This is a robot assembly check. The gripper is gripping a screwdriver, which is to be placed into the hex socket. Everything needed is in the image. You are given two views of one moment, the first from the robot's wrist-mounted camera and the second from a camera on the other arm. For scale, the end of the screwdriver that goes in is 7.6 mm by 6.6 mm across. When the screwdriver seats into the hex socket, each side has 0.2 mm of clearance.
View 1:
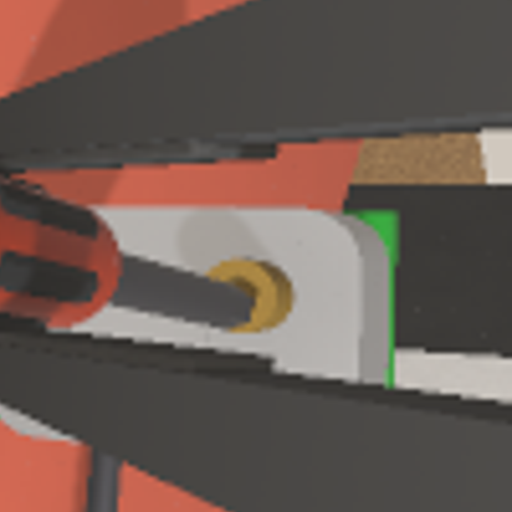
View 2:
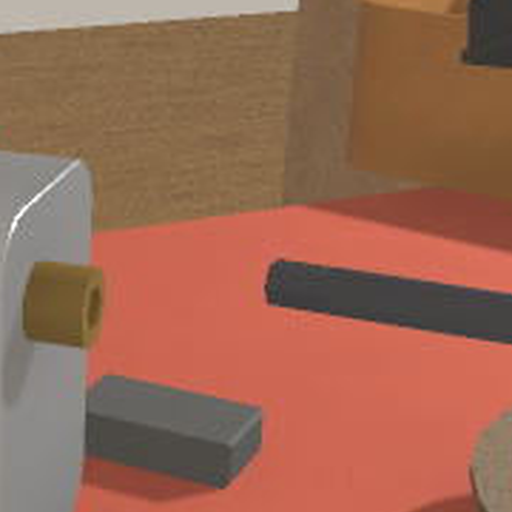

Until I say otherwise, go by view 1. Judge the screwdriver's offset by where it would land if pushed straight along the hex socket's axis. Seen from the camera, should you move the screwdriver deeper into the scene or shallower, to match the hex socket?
Deeper

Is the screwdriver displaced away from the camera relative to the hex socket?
No

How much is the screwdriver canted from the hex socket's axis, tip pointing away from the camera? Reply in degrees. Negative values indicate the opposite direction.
+1

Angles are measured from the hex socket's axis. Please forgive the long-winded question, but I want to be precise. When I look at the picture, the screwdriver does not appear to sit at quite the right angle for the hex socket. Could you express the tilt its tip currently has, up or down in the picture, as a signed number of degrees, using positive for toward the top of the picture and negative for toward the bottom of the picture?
-5°

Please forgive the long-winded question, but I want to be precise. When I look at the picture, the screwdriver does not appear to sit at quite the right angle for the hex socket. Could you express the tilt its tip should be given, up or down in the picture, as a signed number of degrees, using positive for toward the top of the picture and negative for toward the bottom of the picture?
+5°

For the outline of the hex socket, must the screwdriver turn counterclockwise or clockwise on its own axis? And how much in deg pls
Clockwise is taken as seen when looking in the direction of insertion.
Unclear from this view: somewhere between 1° clockwise and 27° counterclockwise. I'd look again from closer, or from another side.
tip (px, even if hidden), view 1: (231, 307)
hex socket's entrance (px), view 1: (237, 296)
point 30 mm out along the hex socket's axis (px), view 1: (177, 296)
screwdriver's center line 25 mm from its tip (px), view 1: (177, 294)
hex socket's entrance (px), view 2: (93, 308)
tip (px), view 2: (270, 281)
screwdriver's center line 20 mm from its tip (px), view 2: (396, 301)
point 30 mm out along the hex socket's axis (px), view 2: (274, 333)
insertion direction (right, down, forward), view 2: [-0.95, -0.15, 0.27]
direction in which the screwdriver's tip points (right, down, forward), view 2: [-0.92, -0.18, 0.35]
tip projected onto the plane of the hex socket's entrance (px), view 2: (98, 258)
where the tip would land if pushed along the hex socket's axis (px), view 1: (284, 306)

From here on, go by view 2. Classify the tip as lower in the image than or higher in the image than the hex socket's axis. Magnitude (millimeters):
8.1 mm higher

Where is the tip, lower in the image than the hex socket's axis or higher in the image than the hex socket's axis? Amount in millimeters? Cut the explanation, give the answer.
8.1 mm higher
